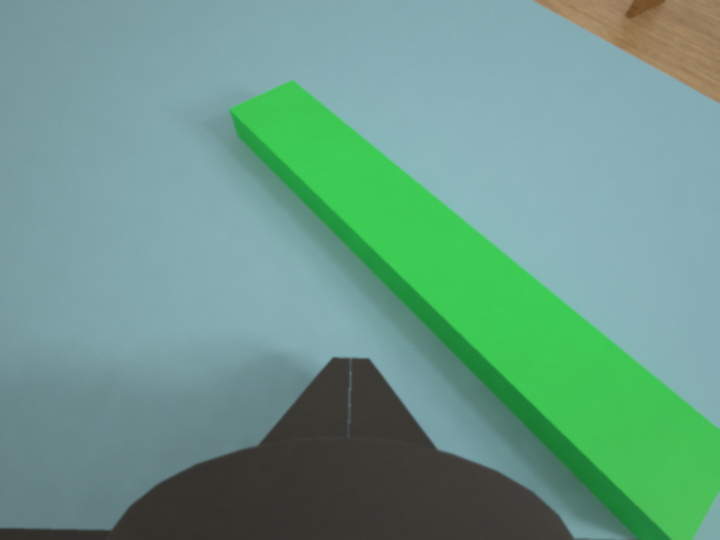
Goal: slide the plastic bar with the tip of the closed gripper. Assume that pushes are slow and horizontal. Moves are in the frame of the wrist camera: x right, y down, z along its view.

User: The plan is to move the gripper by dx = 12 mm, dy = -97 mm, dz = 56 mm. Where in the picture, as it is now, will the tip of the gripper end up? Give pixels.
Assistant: (378, 139)

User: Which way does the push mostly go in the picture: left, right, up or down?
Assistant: up

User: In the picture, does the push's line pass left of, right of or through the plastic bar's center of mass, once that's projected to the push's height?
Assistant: Left of it

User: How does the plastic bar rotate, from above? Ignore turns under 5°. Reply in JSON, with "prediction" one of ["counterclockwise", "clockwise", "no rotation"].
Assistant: {"prediction": "clockwise"}
